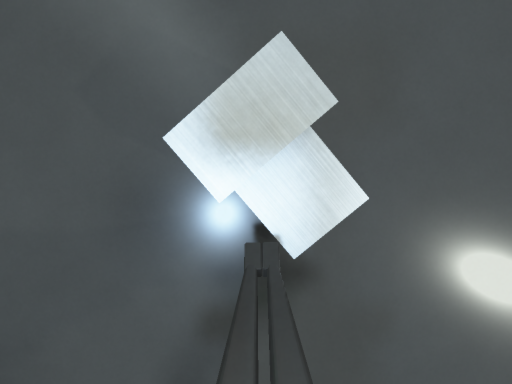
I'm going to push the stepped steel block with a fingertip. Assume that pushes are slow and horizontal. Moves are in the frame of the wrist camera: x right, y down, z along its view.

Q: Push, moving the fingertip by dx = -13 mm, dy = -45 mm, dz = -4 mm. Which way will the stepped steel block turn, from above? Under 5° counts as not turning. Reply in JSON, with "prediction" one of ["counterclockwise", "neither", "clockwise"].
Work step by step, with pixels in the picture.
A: The push goes from (261, 246) to (235, 160).
In the picture, it goes mostly up.
The center of mass is at (268, 153).
The push's line passes left of the center of mass.
Pushing up, left of the center of mass, turns it clockwise.
Answer: {"prediction": "clockwise"}
